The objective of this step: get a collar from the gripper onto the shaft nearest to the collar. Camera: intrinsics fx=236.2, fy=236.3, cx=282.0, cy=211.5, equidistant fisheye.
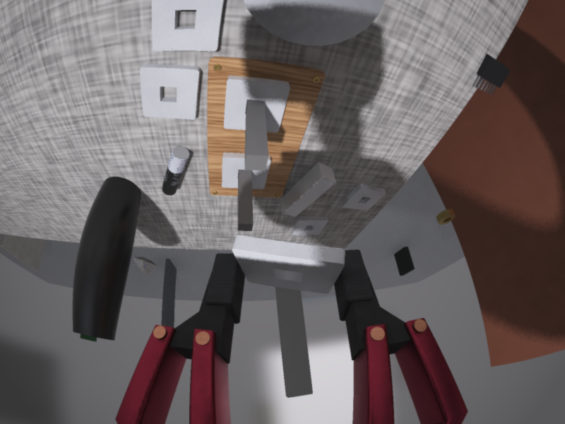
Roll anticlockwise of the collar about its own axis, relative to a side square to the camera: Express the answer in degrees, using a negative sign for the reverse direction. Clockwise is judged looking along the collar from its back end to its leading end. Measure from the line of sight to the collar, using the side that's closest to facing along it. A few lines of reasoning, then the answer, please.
Across its leading end, its midline runs from (244, 256) to (336, 268)
Square to the camera, that would run from (243, 254) to (335, 269)
So it's rolled about 4° anticlockwise
Answer: 4
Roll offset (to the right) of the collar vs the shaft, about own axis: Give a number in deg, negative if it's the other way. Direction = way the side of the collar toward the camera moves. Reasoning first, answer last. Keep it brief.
Across its leading end, its midline runs from (244, 256) to (336, 268)
Matched to the shaft, that would run from (243, 251) to (333, 272)
So it's rolled about 14° to the left
Answer: -14
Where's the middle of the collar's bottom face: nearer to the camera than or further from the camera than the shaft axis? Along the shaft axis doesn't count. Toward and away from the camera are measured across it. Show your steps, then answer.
Leading end at (289, 263), shaft at (256, 163)
Gap along the axis ≈ 48.6 mm
Pushed straight on, it lands at (279, 170)
Its miss has a component of 9.7 px further from the camera
Scale that way ≈ 1.37 px/mm
Offset = 9.7 / 1.37 = 7.1 mm
Answer: Further
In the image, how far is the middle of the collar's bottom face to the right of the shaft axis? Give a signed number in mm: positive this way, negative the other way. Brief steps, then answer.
Leading end at (289, 263), shaft at (256, 163)
Gap along the axis ≈ 48.6 mm
Pushed straight on, it lands at (279, 170)
Its miss has a component of 22.2 px to the right
Scale that way ≈ 2.02 px/mm
Offset = 22.2 / 2.02 = 11.0 mm
Answer: 11.0
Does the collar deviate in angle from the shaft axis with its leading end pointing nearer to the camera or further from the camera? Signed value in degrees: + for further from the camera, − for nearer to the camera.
2
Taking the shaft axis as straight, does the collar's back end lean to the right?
No
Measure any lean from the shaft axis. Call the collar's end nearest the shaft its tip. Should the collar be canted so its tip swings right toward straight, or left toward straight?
Left
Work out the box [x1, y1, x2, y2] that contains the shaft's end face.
[244, 154, 268, 170]
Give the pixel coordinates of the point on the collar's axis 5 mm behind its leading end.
(287, 274)
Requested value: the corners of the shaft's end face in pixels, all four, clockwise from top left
(246, 154), (268, 156), (265, 170), (244, 169)
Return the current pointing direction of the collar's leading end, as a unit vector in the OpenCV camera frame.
[0.17, -0.82, 0.55]
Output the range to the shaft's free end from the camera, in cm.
11.5 cm
